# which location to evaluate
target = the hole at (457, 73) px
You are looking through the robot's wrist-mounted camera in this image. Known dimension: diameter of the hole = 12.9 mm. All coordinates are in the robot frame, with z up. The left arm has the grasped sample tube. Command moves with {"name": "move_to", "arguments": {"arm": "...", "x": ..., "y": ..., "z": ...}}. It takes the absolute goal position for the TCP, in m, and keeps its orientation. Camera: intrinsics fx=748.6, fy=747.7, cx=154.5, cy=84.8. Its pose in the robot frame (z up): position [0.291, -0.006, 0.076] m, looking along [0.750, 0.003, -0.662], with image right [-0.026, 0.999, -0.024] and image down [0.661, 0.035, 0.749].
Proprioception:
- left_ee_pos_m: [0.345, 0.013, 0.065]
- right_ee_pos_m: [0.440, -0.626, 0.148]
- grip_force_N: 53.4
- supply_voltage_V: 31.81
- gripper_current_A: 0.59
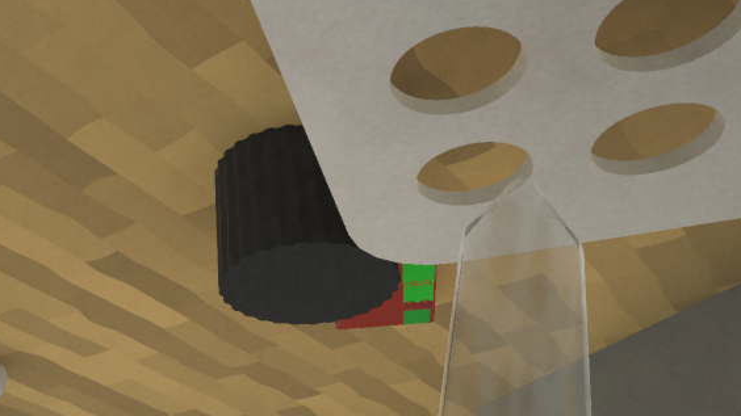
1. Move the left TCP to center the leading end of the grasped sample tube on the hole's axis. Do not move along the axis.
{"name": "move_to", "arguments": {"arm": "left", "x": 0.339, "y": 0.007, "z": 0.065}}
